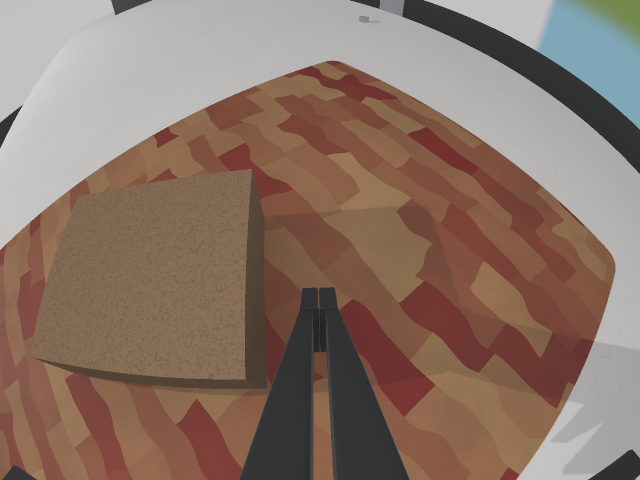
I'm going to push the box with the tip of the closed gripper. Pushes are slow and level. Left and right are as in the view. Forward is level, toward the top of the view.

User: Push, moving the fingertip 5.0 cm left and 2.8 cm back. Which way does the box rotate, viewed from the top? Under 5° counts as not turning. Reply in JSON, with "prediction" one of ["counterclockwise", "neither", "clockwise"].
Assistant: {"prediction": "clockwise"}

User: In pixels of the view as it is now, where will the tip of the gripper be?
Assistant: (183, 374)

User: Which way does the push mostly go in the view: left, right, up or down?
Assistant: left

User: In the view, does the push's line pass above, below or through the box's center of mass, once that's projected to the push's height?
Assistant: Below it

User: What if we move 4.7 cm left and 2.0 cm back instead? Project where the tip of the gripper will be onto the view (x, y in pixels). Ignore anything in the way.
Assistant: (193, 354)

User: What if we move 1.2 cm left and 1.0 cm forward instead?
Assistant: (287, 284)
